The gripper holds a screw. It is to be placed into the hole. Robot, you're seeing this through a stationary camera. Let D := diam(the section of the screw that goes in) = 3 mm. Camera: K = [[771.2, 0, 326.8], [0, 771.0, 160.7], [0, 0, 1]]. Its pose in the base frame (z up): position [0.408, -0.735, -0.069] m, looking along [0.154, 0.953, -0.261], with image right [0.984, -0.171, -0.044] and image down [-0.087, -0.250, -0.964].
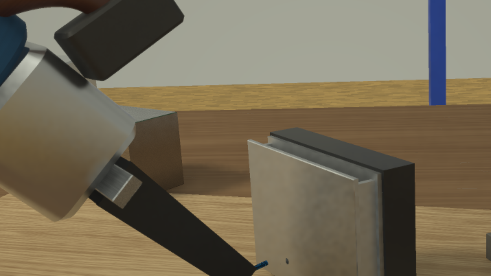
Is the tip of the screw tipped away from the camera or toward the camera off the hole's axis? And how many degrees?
Can't tell exactly from this view: somewhere between 18° toward and 27° away. I'd look again from closer, or from another side.
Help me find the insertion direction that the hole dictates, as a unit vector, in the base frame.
[0.92, 0.40, 0.00]
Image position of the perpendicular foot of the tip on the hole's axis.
[270, 265]
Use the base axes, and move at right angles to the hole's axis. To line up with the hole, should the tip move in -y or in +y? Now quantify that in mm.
-y, 3.8 mm
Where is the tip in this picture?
[267, 262]
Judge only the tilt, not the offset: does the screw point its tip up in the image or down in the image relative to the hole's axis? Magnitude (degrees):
Up, 9°
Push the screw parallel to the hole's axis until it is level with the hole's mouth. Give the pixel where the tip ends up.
[283, 258]
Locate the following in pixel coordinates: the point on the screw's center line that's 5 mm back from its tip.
[259, 266]
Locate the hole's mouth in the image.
[287, 261]
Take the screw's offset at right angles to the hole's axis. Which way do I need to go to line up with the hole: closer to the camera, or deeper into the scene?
Closer to the camera.
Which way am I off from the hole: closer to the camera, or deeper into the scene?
Deeper into the scene.
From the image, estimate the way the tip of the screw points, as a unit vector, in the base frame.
[0.91, 0.38, 0.17]
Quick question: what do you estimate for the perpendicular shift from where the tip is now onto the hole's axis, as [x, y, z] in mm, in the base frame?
[1.6, -3.8, -0.6]
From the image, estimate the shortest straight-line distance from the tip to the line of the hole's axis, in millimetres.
4.1 mm
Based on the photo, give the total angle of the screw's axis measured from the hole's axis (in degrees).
10°
